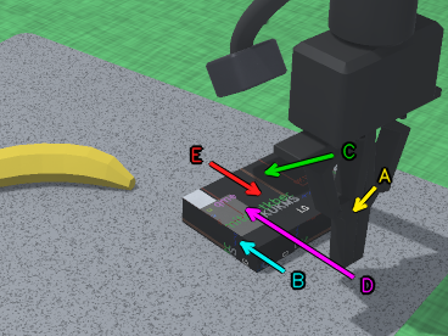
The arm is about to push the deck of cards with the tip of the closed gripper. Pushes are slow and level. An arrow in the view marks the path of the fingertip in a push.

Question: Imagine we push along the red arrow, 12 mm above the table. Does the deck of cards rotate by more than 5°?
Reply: No.
